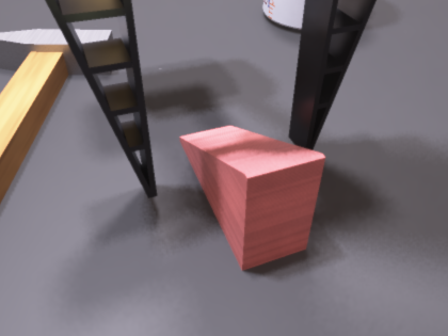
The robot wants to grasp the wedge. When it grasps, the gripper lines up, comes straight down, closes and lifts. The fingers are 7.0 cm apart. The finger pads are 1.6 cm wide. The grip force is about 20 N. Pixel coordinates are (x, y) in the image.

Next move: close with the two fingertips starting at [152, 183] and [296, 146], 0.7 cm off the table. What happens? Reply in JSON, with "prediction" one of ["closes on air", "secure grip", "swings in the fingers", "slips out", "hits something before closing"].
{"prediction": "secure grip"}
